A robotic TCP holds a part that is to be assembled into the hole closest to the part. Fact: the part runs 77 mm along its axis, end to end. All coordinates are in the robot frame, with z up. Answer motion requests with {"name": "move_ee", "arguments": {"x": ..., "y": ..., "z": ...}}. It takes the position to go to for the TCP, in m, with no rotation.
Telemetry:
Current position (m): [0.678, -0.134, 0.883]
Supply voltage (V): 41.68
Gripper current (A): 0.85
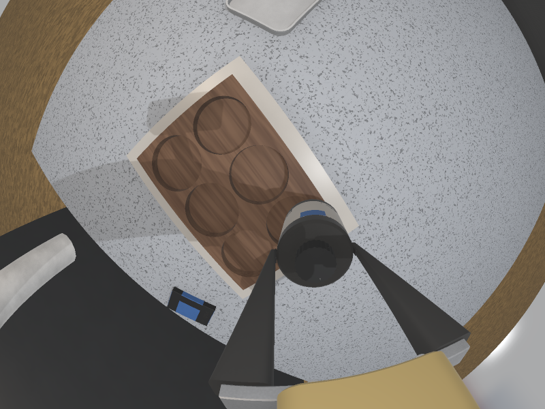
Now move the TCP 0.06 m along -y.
{"name": "move_ee", "arguments": {"x": 0.678, "y": -0.194, "z": 0.883}}
